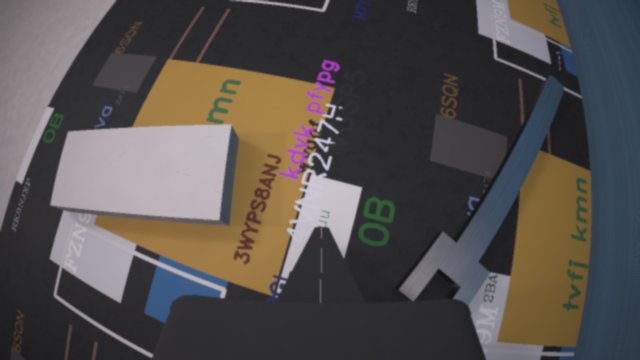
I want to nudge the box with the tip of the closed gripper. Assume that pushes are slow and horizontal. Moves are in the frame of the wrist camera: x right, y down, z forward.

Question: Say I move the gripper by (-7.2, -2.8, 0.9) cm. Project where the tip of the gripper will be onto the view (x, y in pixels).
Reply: (205, 181)

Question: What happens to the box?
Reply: It slides along with almost no turn.

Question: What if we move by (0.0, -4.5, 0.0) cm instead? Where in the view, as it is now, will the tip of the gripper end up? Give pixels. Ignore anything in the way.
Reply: (321, 150)
